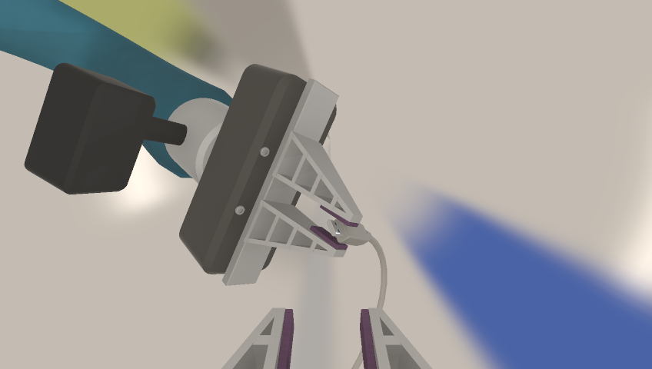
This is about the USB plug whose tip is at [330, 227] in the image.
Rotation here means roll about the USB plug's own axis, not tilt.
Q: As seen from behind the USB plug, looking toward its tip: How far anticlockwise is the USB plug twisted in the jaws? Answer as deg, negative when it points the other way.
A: 31.3

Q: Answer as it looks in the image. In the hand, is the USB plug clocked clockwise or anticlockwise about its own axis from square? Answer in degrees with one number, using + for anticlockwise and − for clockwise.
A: -31.3

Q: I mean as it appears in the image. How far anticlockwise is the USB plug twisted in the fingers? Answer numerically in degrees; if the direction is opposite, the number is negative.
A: -31.3

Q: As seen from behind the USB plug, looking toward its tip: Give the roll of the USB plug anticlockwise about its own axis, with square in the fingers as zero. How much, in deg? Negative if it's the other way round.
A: 31.3
